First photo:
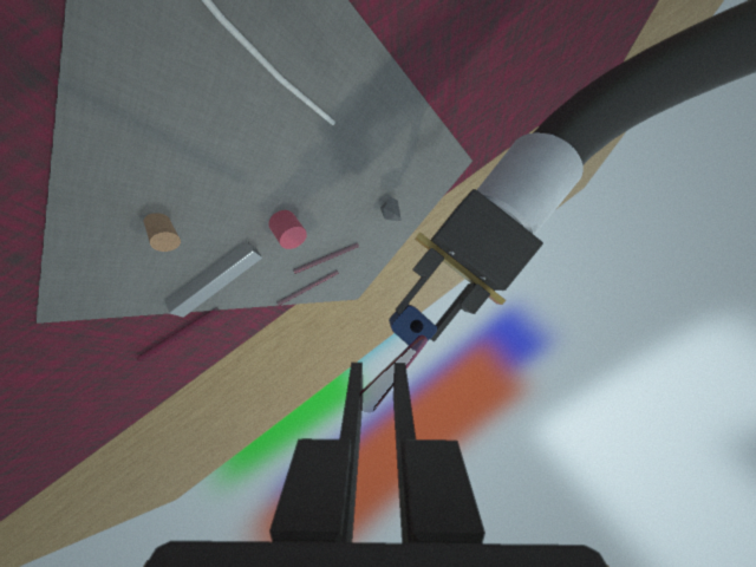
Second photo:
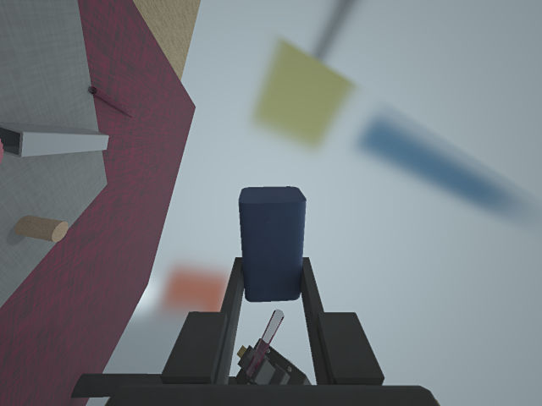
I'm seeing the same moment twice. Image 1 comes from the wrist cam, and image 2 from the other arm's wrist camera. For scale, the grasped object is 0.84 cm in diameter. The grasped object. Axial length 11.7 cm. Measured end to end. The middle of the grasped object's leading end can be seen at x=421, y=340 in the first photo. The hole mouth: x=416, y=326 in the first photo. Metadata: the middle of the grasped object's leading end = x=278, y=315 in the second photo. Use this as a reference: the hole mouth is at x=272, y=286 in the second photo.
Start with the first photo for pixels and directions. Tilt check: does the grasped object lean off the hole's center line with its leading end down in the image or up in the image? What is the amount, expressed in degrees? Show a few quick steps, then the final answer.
Leading end at x=421, y=340
50 mm back along its center line: x=407, y=356
If it were straight, that would be at x=435, y=355
The difference has a component of 1.9 px down in the image
At about 1.68 px/mm, that's 1.9 / 1.68 = 1.1 mm
Its back end leans asin(1.1 / 50) = 1° that way, so its leading end points up in the image
Final answer: Up, 1°
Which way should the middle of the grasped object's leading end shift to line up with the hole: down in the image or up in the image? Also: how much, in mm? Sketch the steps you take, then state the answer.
Leading end at x=421, y=340, hole at x=416, y=326
Gap along the axis ≈ 31.2 mm
Pushed straight in, it lands at x=416, y=334
Its miss has a component of 7.8 px down in the image
Scale that way ≈ 1.12 px/mm
Offset = 7.8 / 1.12 = 7.0 mm
Final answer: Up, 7.0 mm
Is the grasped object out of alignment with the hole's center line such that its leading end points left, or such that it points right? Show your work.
Leading end at x=421, y=340
50 mm back along its center line: x=407, y=356
If it were straight, that would be at x=435, y=355
The difference has a component of 26.8 px left
At about 1.67 px/mm, that's 26.8 / 1.67 = 16.0 mm
Its back end leans asin(16.0 / 50) = 19° that way, so its leading end points right
Final answer: Right
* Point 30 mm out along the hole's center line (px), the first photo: x=421, y=331
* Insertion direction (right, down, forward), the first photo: [0.00, 0.01, 1.00]
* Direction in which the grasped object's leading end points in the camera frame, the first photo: [0.33, -0.01, 0.95]
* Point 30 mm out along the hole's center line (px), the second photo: x=272, y=320
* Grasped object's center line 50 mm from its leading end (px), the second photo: x=263, y=344
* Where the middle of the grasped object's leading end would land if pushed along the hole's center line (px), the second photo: x=278, y=280
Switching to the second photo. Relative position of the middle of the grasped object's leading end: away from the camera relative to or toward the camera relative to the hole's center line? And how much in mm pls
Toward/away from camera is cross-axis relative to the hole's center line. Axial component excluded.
Away, 5.7 mm
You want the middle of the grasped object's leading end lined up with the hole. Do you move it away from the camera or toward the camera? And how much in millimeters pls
Toward, 5.7 mm
